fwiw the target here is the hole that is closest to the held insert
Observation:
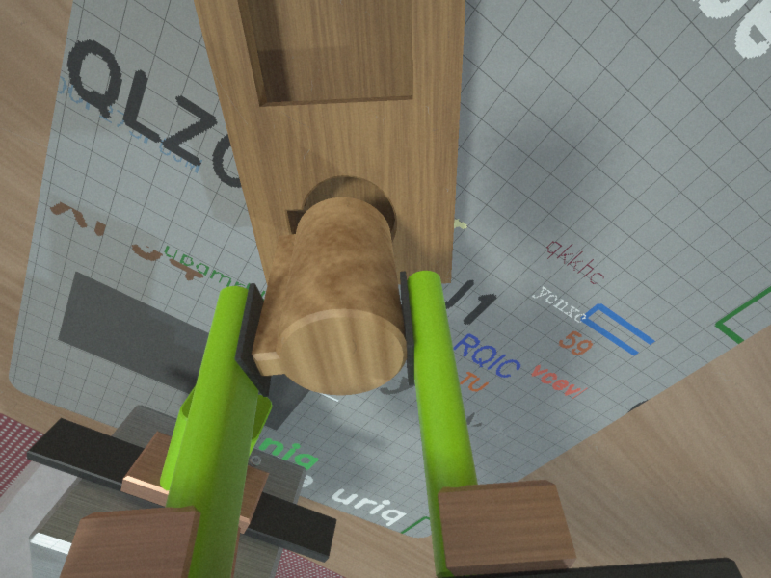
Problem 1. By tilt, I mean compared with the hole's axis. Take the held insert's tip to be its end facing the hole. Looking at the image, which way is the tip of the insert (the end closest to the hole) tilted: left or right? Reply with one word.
left

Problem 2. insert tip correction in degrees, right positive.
8

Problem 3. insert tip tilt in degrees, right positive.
-8

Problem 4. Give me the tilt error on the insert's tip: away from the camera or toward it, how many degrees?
Toward the camera, 5°

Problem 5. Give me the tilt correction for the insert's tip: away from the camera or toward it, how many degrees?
Away from the camera, 5°

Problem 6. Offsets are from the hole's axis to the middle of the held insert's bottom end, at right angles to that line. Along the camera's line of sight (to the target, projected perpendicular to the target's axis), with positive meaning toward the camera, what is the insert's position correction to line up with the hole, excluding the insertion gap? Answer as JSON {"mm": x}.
{"mm": -0.7}

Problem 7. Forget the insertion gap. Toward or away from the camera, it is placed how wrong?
Too much toward the camera

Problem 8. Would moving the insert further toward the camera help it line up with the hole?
No
